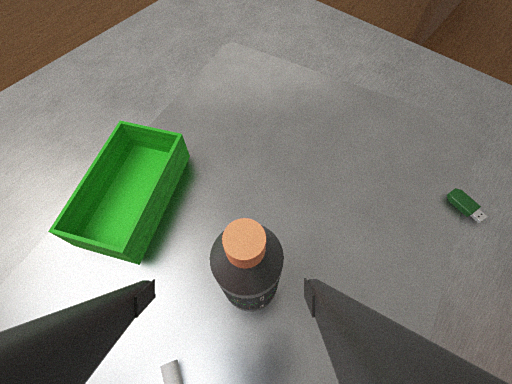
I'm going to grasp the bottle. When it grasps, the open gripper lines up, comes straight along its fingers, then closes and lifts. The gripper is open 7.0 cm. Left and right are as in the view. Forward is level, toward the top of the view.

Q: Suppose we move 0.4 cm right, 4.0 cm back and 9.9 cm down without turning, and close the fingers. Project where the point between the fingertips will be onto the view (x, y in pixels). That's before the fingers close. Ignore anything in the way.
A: (245, 372)

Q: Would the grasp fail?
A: Yes
